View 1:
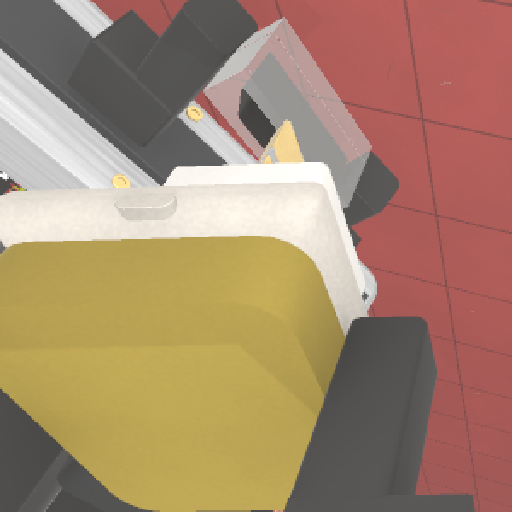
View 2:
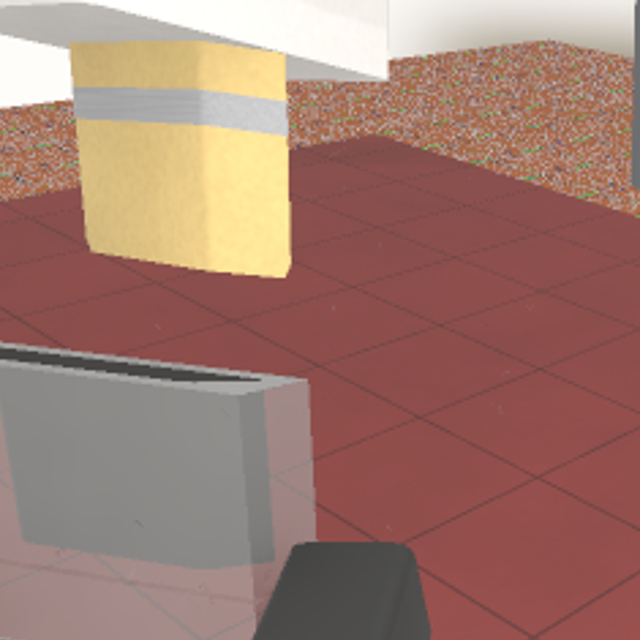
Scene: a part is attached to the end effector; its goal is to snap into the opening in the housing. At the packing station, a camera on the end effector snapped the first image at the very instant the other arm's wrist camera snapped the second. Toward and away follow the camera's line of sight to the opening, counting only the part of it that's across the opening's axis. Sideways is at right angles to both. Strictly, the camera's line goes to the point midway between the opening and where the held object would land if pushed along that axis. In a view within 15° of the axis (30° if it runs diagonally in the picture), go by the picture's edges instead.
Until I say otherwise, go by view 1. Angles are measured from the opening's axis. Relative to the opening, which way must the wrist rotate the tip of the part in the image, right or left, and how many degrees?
Right, 2 degrees
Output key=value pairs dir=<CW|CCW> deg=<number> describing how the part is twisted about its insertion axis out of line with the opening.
dir=CW deg=22
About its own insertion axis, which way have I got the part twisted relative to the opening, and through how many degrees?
Clockwise, through 22 degrees.
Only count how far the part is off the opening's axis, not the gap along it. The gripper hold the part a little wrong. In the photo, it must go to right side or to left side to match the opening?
Left side
